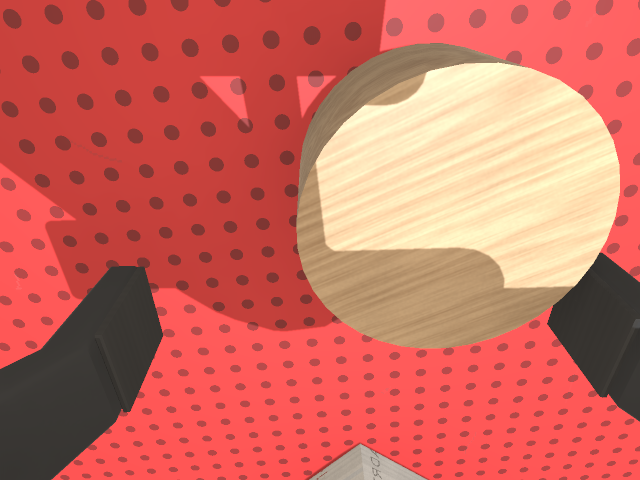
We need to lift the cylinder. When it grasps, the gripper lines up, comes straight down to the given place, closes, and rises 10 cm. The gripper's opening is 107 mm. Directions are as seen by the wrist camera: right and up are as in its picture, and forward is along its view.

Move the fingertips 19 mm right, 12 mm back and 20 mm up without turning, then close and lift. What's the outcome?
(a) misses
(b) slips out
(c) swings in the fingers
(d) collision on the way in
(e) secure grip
e
